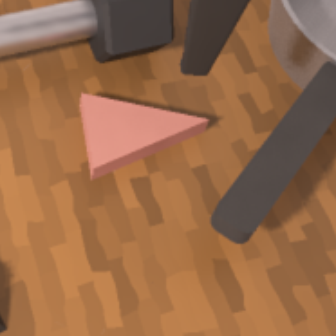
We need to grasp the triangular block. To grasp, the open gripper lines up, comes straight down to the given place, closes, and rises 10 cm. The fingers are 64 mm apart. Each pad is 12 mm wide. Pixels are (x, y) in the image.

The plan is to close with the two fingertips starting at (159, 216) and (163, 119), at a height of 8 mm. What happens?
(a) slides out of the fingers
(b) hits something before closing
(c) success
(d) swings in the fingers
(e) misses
b
